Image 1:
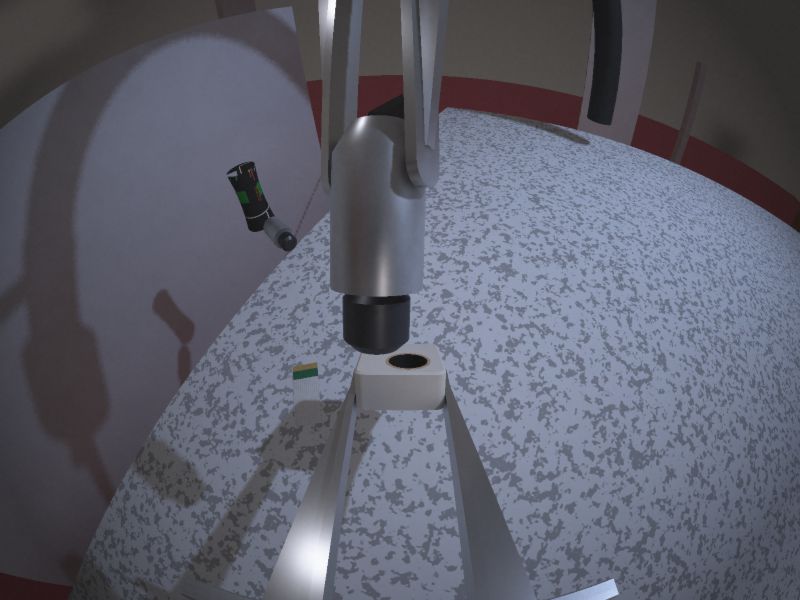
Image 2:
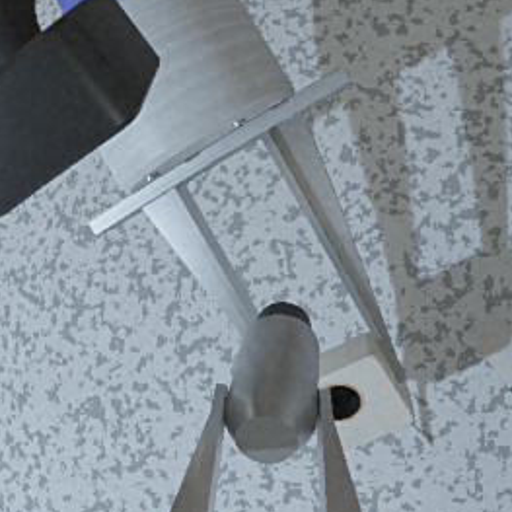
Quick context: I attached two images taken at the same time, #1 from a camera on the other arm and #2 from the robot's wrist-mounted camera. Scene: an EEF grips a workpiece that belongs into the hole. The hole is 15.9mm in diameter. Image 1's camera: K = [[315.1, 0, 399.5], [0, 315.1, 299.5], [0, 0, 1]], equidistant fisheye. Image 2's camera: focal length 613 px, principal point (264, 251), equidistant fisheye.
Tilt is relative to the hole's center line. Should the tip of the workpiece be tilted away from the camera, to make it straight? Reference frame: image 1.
No

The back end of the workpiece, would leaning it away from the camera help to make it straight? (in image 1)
Yes

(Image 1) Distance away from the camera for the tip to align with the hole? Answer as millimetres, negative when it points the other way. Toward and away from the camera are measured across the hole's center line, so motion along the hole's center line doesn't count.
49.8

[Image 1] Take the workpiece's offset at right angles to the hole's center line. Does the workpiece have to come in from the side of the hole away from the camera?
No

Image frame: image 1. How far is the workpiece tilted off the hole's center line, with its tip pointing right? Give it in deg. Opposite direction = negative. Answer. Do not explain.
-1

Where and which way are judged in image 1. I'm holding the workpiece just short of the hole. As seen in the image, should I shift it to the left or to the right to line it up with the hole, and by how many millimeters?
To the right, 9.4 mm

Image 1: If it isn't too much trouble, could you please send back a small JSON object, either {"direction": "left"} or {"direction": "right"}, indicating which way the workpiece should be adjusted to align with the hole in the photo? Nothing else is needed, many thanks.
{"direction": "right"}
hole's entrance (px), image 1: (408, 360)
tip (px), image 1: (376, 346)
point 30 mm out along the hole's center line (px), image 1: (408, 287)
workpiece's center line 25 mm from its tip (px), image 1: (377, 237)
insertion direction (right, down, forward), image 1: [0.00, 0.98, 0.18]
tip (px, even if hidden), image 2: (284, 322)
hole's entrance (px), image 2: (338, 403)
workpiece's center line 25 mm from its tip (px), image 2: (276, 373)
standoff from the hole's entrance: 23.5 mm
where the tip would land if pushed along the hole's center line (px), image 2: (286, 283)
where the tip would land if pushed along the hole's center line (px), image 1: (378, 430)

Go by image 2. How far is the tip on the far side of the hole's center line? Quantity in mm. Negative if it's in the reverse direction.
-47.8

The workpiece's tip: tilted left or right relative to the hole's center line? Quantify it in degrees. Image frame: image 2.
2° right

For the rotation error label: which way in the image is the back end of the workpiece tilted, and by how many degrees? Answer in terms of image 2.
Left, 2°
